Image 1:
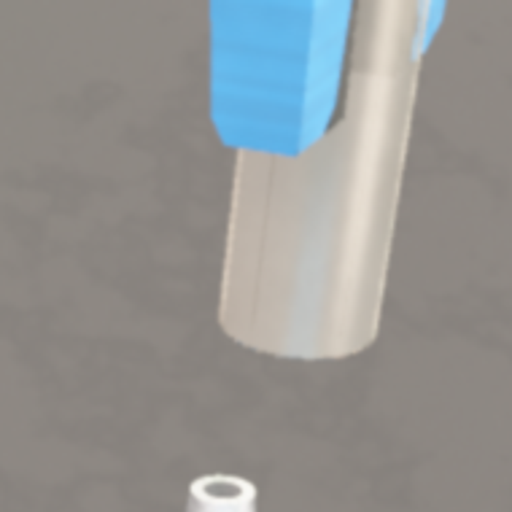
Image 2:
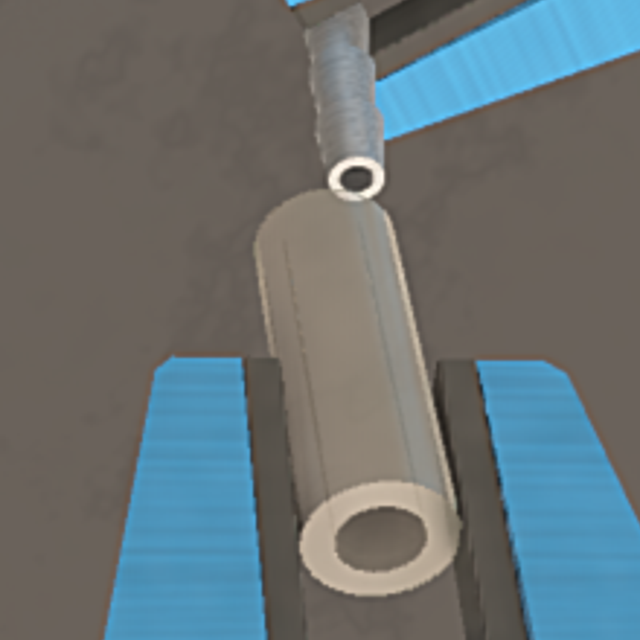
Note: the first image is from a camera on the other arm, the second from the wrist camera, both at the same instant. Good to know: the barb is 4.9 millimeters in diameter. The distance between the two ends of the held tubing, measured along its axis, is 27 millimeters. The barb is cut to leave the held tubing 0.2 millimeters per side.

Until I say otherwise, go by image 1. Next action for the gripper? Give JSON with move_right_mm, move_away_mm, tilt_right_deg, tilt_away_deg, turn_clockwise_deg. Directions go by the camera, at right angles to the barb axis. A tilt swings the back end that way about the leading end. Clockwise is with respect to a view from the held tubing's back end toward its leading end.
{"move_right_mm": -3.4, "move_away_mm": -2.3, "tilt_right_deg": -2, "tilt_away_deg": 3, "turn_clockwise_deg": 0}
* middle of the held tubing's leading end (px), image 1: (296, 328)
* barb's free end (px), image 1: (222, 490)
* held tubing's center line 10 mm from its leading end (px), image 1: (319, 164)
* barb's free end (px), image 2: (356, 179)
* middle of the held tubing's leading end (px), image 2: (323, 242)
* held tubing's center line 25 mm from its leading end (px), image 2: (375, 511)
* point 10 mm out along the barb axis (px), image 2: (370, 275)
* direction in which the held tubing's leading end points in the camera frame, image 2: [-0.03, -0.66, 0.75]
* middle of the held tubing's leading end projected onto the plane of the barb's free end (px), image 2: (312, 149)
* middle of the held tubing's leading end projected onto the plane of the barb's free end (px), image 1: (281, 477)
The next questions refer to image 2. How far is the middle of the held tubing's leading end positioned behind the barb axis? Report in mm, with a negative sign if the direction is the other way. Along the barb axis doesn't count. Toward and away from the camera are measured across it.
-3.1
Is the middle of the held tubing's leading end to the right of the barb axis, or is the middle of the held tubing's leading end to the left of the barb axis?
left
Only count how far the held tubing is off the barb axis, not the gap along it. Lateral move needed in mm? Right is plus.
2.7 mm
